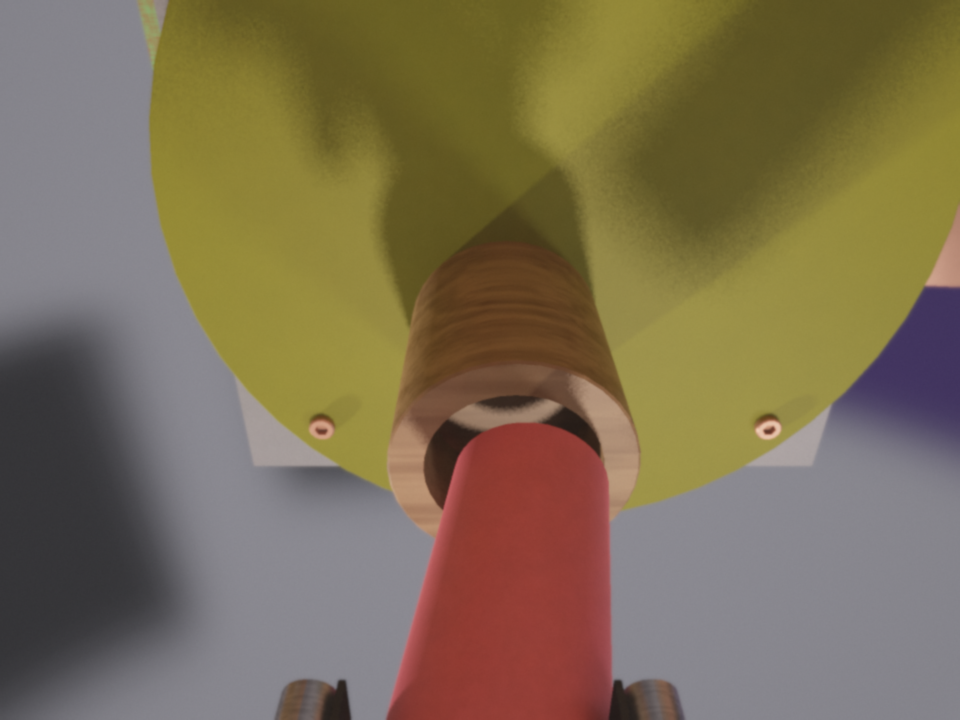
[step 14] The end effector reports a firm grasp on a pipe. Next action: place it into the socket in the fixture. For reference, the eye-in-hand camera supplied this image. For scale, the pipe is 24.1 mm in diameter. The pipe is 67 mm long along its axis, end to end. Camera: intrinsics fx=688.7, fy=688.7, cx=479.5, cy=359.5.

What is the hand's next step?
Tilt the pipe's tail end 8° right, pivoting on its tip. Shift the pipe 2 mm left. Then guide it straight in.
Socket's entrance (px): (513, 470)
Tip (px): (530, 485)
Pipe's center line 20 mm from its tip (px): (517, 586)
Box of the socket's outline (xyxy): [423, 395, 604, 535]
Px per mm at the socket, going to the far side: 4.8
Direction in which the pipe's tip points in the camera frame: [0.15, -0.51, 0.85]
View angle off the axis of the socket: 40°
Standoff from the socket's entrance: 4 mm
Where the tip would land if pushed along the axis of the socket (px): (529, 469)
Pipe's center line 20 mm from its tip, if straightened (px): (540, 587)
